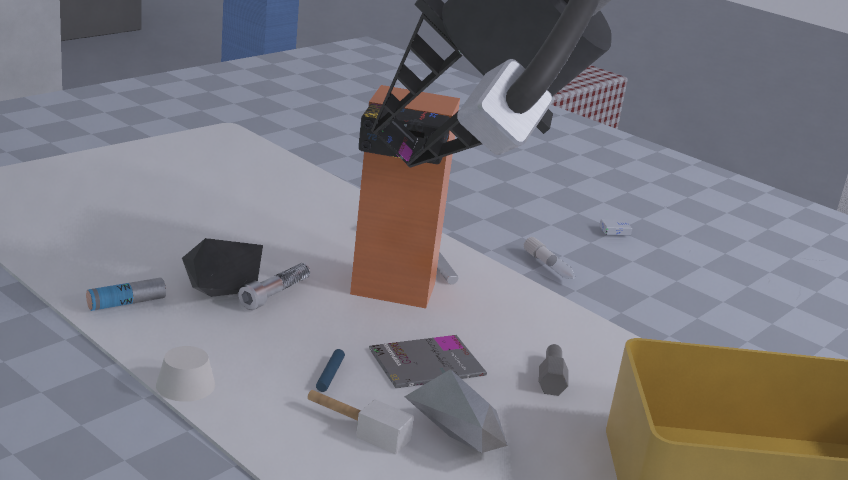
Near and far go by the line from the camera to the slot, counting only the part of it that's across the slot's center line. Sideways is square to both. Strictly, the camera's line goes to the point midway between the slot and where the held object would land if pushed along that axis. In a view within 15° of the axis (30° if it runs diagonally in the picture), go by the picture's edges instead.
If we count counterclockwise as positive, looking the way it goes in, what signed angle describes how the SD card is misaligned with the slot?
-38.3°
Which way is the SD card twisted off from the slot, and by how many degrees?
Clockwise, 38.3°
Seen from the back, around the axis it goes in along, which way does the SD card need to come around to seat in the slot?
Counterclockwise
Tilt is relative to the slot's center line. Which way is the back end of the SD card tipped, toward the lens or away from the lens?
Away from the lens
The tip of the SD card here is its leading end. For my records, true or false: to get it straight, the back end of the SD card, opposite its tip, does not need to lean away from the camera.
True
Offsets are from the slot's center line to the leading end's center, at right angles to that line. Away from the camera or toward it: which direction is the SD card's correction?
Away from the camera.
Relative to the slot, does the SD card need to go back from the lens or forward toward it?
Back from the lens, 5.5 mm.
